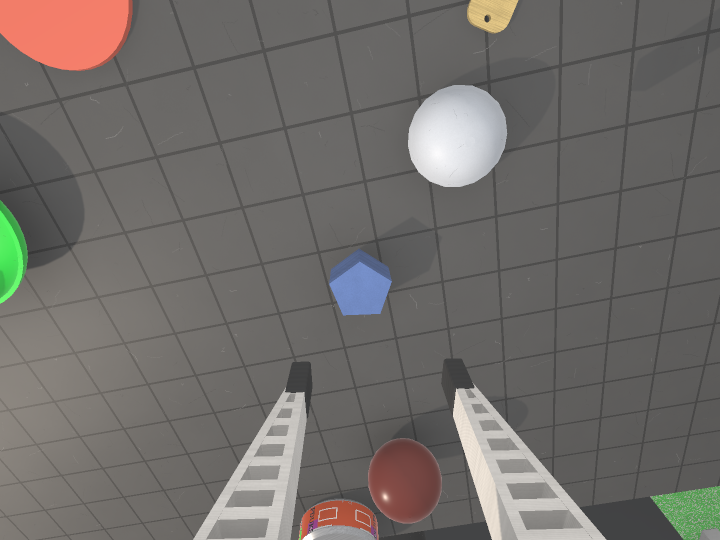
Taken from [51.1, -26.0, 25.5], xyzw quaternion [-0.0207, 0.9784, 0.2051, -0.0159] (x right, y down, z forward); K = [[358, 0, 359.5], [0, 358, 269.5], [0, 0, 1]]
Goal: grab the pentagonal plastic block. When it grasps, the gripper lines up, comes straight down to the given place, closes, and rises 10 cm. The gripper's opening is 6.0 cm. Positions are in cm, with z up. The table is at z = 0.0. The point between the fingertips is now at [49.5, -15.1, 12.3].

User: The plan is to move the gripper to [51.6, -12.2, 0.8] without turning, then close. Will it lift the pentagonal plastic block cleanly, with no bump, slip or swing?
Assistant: No

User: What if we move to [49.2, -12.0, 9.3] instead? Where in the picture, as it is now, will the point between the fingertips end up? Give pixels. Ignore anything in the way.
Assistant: [375, 382]

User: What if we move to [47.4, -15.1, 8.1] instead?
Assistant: [409, 324]

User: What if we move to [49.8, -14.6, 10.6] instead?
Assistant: [369, 358]
